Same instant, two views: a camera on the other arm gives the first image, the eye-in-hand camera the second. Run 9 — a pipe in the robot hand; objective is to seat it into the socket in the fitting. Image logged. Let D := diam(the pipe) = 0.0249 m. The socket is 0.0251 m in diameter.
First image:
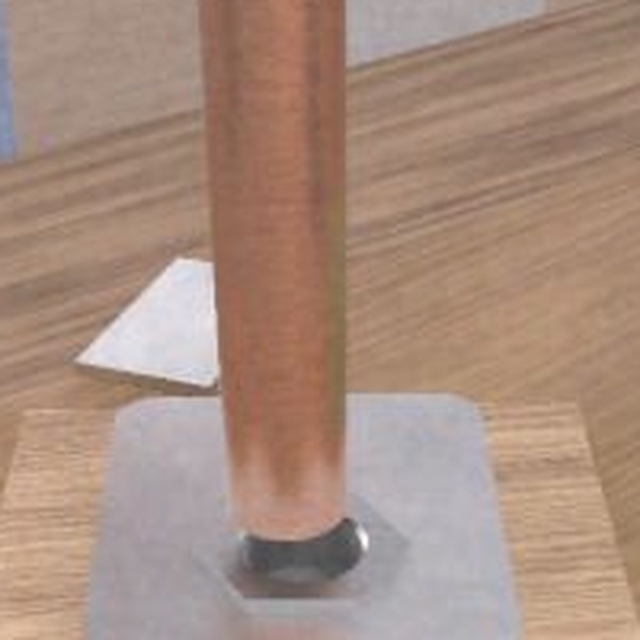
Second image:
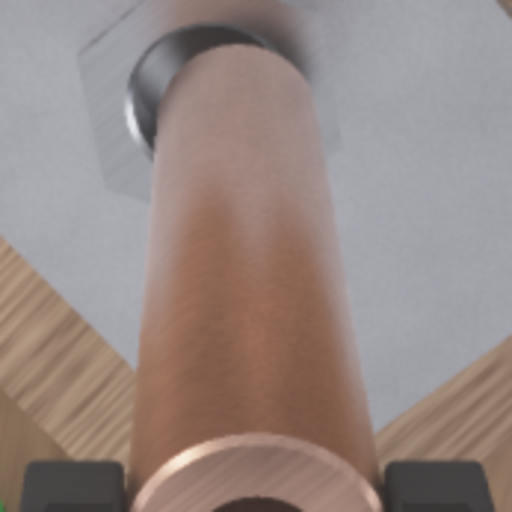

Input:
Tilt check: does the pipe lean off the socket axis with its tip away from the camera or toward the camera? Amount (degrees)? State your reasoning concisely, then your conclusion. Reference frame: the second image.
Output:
Tip at (237, 122)
50 mm back along its center line: (242, 242)
If it were straight, that would be at (246, 258)
The difference has a component of 16.0 px toward the camera
At about 6.98 px/mm, that's 16.0 / 6.98 = 2.3 mm
Its back end leans asin(2.3 / 50) = 3° that way, so its tip points away from the camera
So: 3° away
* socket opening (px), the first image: (301, 542)
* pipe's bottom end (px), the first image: (287, 504)
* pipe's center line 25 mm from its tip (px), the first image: (284, 402)
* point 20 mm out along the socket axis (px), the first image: (302, 462)
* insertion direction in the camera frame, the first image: [0.08, 0.81, 0.58]
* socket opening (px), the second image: (211, 104)
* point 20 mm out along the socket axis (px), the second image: (212, 150)
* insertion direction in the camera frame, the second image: [0.00, -0.42, 0.91]
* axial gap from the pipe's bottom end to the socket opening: 8.0 mm
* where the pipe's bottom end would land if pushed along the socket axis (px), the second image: (236, 104)
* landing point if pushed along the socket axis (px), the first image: (287, 535)

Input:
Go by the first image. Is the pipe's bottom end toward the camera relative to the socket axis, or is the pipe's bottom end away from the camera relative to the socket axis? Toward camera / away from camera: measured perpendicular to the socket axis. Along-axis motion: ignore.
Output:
away

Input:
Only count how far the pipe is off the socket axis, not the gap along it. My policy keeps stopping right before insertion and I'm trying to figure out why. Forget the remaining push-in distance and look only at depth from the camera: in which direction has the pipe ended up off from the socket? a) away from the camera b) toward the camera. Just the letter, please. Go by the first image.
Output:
a
